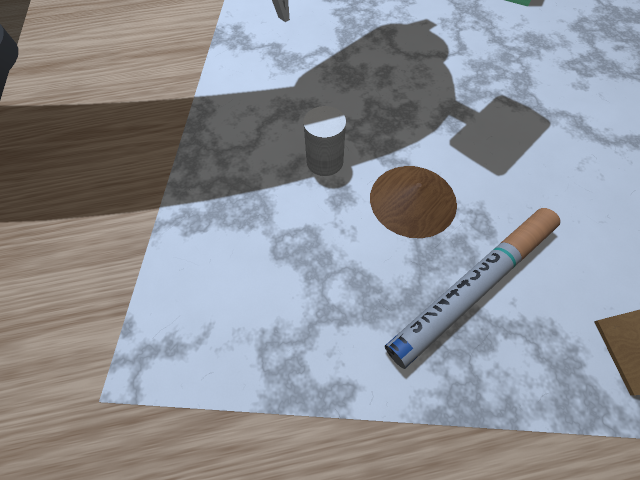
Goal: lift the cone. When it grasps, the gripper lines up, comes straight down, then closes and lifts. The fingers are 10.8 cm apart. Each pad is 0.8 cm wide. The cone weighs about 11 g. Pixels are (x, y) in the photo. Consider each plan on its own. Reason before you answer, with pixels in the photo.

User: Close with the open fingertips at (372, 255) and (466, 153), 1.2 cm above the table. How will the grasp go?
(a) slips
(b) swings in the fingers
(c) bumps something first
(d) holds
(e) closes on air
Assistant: Way in: clear.
The fingers overlap it by 0.4 cm from their tips.
They meet a corner or a slope.
That's too steep for friction to hold.
Answer: a

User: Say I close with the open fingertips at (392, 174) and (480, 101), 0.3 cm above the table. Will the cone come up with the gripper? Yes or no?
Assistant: Way in: a finger hits the cone at (394, 177).
Answer: No
